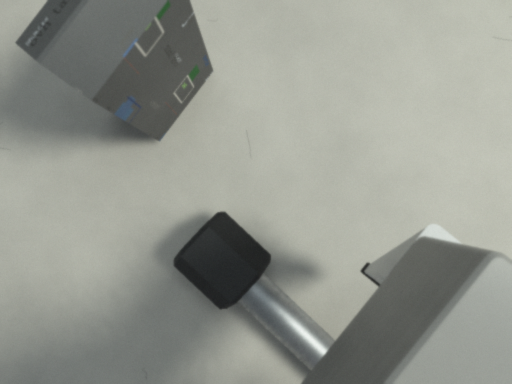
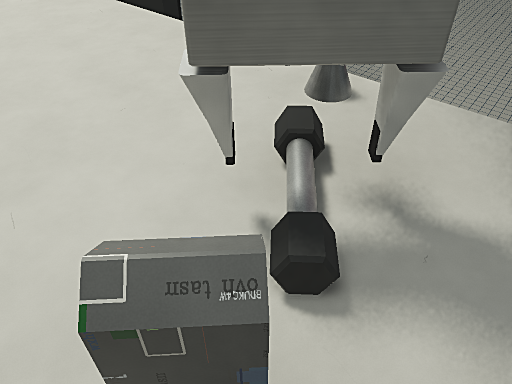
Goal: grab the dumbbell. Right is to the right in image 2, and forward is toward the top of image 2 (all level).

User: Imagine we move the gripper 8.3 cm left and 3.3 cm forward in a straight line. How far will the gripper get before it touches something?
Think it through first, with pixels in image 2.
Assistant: Path of the gripper's tip: (302, 157) to (200, 133)
Height above the table: 5.0 cm to 5.0 cm
Nothing is in the way.
Answer: All the way
